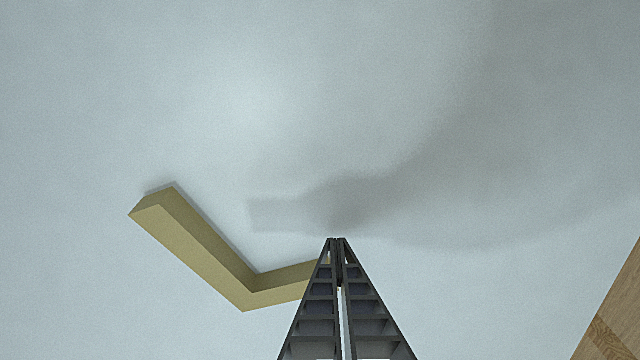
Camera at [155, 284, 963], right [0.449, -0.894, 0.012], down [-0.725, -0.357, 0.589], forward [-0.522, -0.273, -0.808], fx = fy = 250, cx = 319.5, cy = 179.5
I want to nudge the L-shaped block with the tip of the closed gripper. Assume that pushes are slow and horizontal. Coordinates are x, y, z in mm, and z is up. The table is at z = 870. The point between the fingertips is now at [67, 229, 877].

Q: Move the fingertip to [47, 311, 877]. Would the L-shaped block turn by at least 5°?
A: Yes

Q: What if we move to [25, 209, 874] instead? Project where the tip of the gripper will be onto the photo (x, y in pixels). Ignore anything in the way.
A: [330, 286]

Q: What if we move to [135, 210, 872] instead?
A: [454, 148]
